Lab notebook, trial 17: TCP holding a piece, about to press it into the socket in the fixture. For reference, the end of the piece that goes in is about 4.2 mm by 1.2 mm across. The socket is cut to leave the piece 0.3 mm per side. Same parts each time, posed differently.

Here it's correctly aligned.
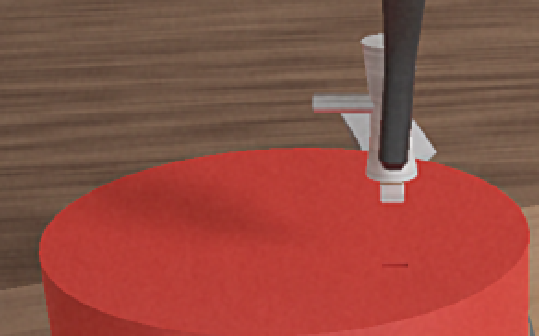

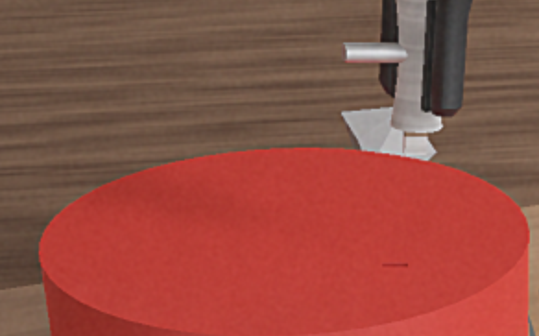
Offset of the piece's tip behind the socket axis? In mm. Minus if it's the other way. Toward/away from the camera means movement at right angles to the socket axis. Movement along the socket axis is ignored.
0.1
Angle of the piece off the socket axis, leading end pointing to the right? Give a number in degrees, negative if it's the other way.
-4
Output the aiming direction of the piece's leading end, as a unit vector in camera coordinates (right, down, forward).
[-0.09, 0.90, 0.43]

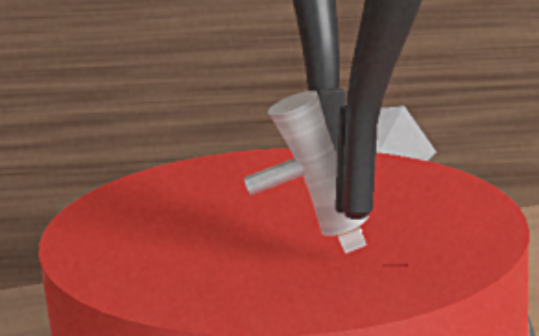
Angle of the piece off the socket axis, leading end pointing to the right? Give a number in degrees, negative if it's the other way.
19
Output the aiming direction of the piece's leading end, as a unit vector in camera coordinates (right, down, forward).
[0.30, 0.81, 0.50]

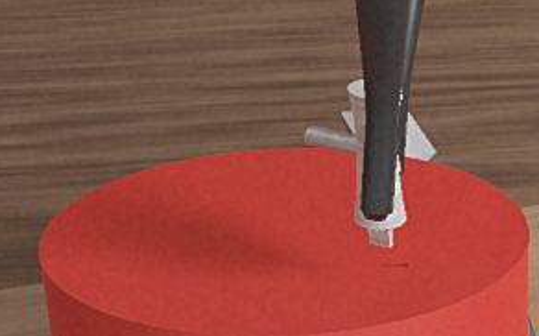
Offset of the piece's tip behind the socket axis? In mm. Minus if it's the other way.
-9.4
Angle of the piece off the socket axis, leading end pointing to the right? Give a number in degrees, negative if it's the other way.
0
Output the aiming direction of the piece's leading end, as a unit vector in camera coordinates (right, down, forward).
[-0.04, 0.83, 0.56]

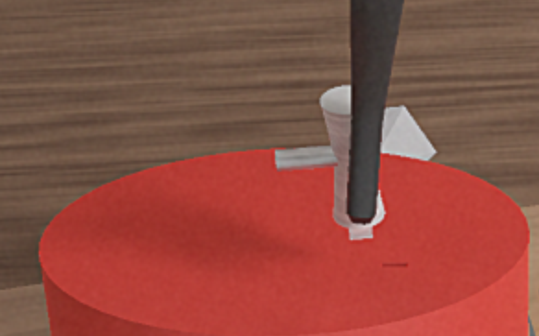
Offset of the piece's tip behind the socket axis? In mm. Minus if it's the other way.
-1.3
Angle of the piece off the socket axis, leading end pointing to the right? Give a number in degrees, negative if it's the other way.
2
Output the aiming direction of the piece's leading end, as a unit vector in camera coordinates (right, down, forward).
[-0.02, 0.72, 0.70]

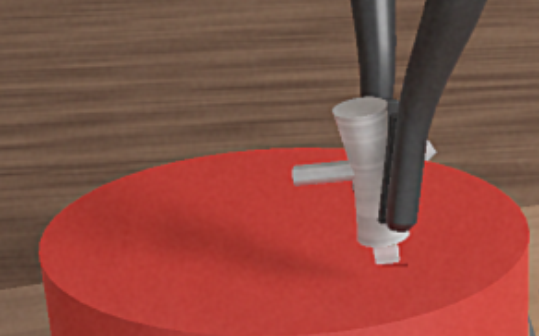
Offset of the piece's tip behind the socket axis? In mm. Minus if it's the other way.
-10.4
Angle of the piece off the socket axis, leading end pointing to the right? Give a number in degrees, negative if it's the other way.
7
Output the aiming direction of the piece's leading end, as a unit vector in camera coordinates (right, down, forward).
[0.09, 0.83, 0.54]

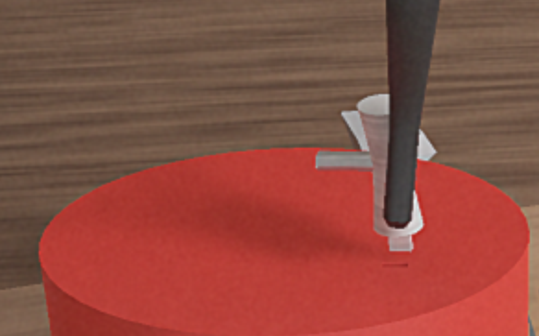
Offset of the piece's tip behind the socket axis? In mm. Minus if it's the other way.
2.6
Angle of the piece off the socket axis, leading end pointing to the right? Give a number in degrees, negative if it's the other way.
5
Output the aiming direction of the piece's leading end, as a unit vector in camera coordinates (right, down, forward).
[0.04, 0.81, 0.58]

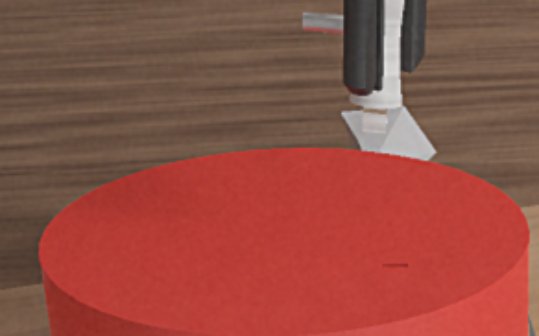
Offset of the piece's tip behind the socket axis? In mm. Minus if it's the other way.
0.8
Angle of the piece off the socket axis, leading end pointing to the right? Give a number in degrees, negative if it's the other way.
-5
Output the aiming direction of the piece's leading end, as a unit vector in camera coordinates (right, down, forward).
[-0.11, 0.92, 0.37]
